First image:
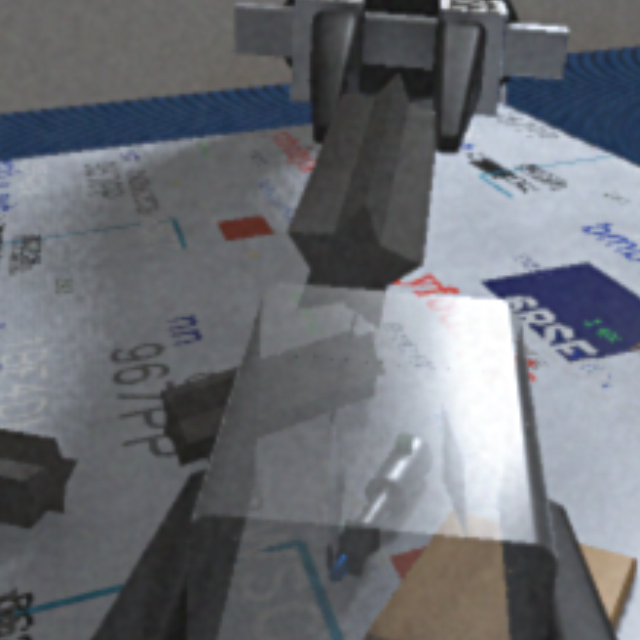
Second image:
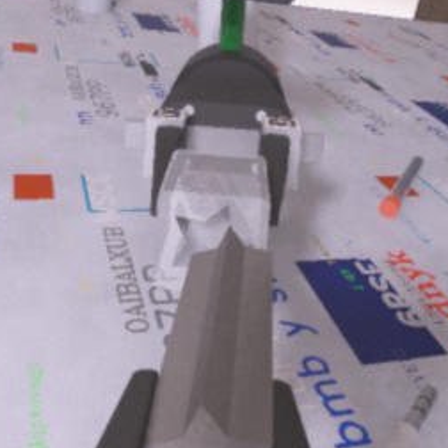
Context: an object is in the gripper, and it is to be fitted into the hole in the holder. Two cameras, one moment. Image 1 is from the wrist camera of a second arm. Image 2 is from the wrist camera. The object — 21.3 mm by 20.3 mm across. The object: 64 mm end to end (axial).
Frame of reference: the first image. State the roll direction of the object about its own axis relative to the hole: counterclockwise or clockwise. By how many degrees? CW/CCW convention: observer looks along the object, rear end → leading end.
Counterclockwise, 27°

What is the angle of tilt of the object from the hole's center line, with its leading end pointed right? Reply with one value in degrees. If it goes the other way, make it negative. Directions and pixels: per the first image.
-3

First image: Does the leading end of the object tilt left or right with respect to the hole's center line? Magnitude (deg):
Left, 3°

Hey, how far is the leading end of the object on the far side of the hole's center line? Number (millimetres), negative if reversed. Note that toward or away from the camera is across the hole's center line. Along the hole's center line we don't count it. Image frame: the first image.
-6

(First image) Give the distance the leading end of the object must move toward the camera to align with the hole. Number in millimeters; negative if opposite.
-6

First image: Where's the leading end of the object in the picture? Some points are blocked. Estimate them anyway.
(350, 268)

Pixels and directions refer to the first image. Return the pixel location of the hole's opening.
(383, 399)

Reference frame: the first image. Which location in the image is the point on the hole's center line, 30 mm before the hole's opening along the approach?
(392, 281)

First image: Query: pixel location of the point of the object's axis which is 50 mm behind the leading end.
(381, 145)

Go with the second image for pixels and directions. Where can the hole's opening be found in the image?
(210, 244)

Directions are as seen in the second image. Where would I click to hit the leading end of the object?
(232, 264)

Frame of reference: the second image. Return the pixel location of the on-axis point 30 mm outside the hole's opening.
(204, 299)

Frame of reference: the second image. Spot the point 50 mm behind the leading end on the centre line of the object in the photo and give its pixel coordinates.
(215, 401)

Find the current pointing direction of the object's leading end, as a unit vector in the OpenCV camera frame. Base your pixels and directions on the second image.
[0.07, -0.21, 0.98]

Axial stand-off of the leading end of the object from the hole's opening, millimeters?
22 mm

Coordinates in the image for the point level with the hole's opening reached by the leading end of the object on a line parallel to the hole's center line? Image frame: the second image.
(234, 227)

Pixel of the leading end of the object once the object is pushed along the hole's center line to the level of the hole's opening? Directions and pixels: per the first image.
(336, 355)
